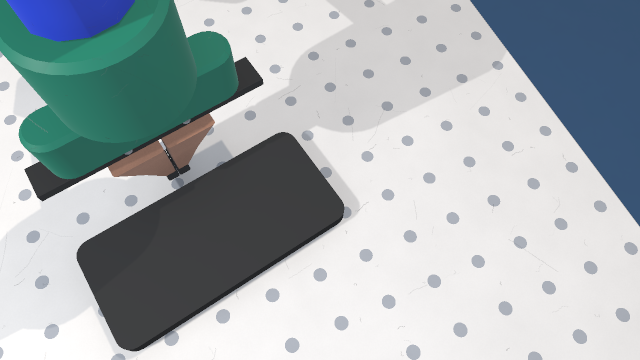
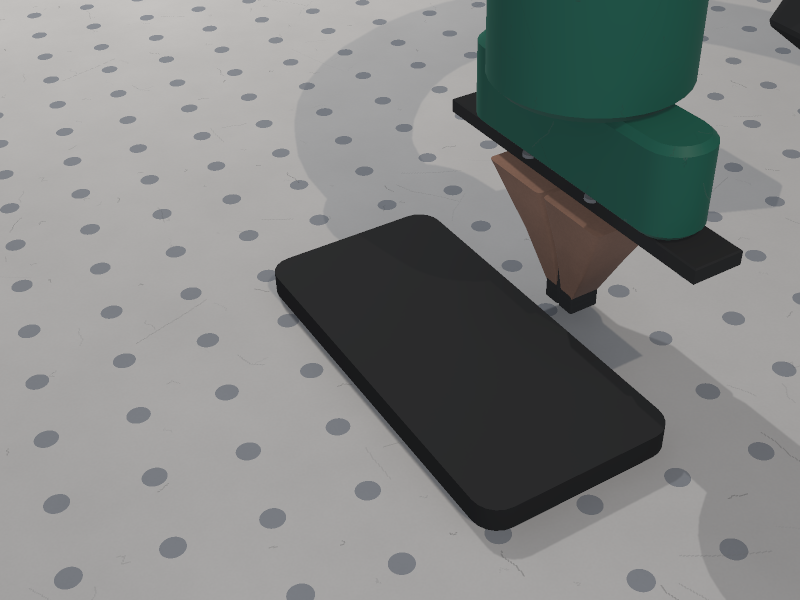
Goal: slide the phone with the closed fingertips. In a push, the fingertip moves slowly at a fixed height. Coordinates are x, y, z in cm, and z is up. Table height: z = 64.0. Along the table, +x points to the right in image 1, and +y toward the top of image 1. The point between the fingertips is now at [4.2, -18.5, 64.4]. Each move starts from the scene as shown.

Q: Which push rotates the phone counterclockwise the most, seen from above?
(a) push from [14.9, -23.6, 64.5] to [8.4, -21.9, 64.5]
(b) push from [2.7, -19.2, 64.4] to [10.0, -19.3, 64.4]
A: (a)

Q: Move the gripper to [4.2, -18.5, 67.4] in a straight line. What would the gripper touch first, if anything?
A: Nothing

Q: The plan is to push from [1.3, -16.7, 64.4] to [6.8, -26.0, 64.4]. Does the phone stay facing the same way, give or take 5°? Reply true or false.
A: false

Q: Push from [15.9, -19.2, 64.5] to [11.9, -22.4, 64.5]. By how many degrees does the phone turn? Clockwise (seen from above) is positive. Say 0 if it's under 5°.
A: 8

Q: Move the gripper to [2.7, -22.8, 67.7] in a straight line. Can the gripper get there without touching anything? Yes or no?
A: Yes

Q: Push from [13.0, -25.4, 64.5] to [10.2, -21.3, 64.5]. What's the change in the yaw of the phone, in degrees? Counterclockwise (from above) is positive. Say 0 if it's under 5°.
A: 21
